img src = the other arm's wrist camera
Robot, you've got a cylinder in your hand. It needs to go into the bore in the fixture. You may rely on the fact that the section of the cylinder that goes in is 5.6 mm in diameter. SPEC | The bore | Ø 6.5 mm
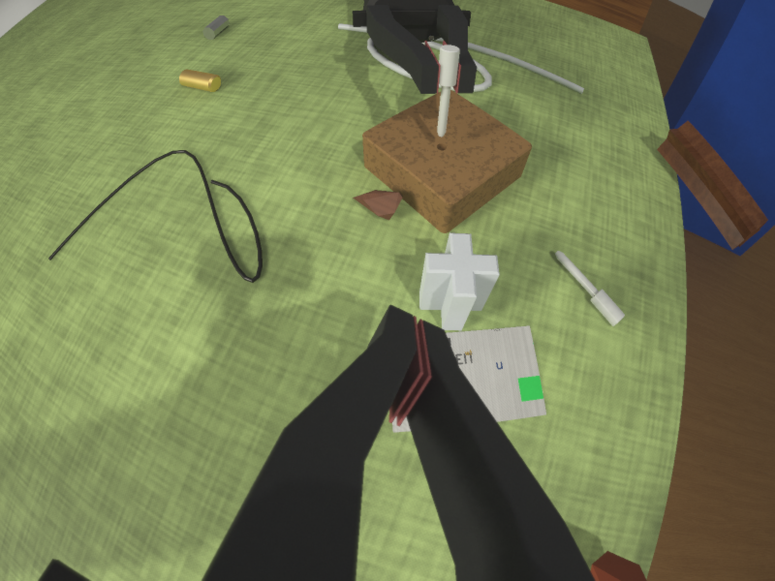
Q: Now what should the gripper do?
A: Swing the cylinder's upper end 8 deg toward the camera, pivoting on its tip. Move the cylinder 1.4 mm right and 2.4 mm away from the camera. Then guide it straight in.
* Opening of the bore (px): (441, 147)
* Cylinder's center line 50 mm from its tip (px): (448, 64)
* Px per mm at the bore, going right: 1.5
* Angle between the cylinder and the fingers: 90 deg
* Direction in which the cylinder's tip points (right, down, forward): [-0.01, 0.57, 0.82]
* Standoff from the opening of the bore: 12.4 mm
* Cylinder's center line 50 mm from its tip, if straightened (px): (449, 70)
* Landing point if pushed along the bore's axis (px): (439, 149)
